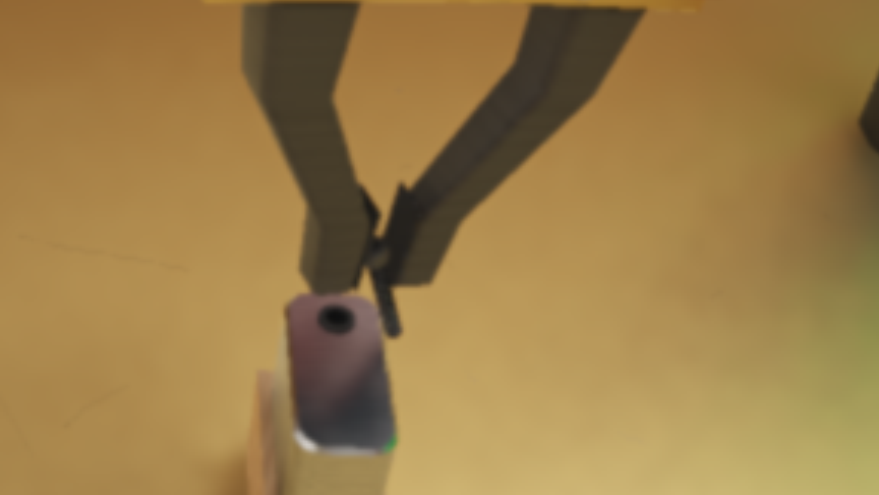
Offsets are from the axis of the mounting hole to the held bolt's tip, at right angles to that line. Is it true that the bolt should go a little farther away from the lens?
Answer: Yes
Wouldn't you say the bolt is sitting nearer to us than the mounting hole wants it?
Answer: Yes
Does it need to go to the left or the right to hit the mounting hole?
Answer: left
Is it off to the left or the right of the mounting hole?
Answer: right
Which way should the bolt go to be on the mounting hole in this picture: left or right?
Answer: left
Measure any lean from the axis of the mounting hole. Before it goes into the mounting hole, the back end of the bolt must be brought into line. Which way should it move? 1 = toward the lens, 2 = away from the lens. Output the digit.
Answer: 2
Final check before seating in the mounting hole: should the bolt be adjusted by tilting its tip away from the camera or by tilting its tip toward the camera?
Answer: It should be adjusted by tilting its tip 13° toward the camera.
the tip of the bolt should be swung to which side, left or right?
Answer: left
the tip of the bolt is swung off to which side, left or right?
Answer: right
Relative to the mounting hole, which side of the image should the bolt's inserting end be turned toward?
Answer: Left
